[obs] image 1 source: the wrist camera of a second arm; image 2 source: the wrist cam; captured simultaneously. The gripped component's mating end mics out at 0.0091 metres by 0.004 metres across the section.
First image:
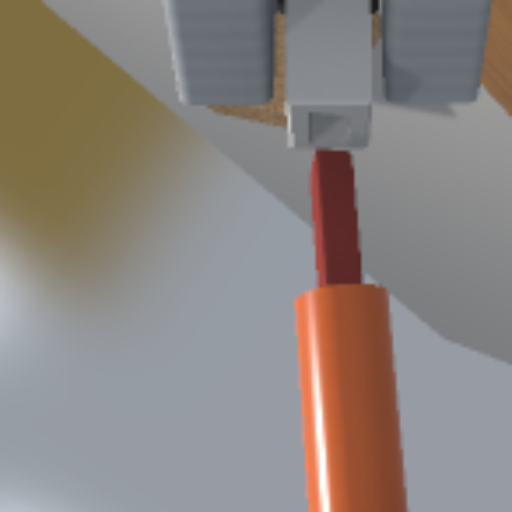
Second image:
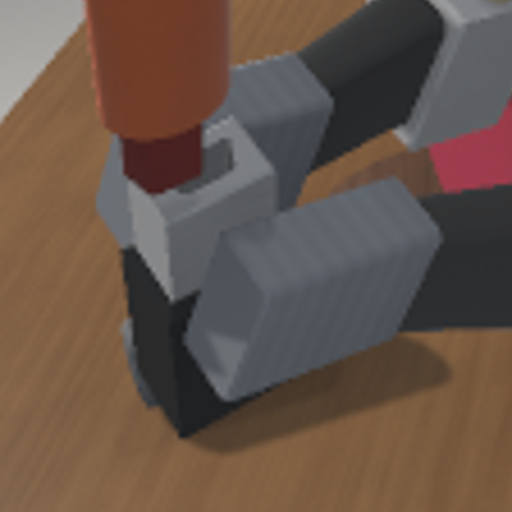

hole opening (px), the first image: (329, 128)
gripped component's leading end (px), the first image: (330, 161)
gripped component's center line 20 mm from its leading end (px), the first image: (345, 351)
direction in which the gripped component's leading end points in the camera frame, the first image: [-0.08, -0.94, 0.33]
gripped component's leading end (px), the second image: (170, 172)
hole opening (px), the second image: (200, 168)
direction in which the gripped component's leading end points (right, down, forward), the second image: [0.03, 0.59, 0.81]
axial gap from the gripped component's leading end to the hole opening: 2.4 mm
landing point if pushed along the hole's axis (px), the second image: (171, 185)
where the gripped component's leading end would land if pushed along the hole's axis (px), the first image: (330, 140)
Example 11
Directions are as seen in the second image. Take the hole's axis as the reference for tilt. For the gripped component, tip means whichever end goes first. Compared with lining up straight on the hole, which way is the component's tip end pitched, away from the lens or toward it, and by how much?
Away from the lens, 3.7°
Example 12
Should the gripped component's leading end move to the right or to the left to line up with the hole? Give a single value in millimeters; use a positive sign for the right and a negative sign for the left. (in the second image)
+3.2
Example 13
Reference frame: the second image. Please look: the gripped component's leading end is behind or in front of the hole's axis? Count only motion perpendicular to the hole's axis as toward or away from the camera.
in front
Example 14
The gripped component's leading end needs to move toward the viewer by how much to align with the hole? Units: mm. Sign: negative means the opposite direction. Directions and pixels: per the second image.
-1.8
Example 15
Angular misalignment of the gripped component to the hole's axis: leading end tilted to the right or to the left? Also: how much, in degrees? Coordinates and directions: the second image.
left, 0.9°
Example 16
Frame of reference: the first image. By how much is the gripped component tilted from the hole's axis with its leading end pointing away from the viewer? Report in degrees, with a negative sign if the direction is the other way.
-0.9
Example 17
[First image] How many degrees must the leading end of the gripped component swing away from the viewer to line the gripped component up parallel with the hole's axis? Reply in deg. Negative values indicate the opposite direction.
+0.9
